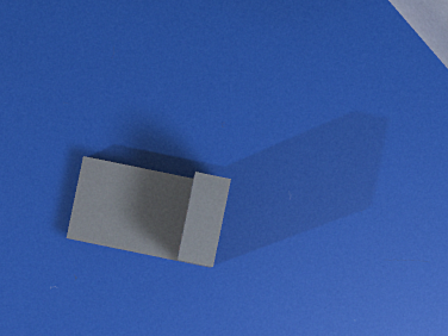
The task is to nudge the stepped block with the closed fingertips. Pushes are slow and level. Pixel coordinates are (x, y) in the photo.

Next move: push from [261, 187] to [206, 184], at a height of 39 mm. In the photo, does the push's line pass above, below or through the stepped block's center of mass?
Above it

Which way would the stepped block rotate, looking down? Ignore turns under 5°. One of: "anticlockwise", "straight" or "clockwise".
anticlockwise
